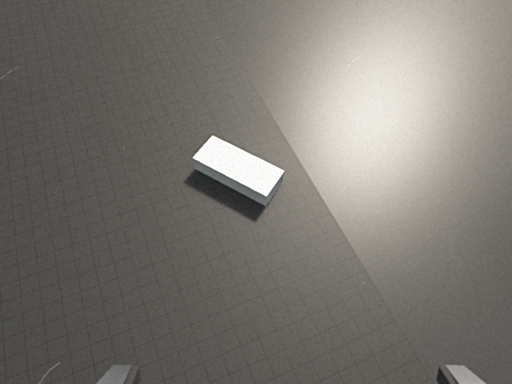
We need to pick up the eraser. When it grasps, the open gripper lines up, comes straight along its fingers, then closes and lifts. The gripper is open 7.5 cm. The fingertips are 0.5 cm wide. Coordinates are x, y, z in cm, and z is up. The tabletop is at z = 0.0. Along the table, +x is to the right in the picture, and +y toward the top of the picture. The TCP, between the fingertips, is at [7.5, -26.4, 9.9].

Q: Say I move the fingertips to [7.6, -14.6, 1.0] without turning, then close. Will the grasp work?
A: No
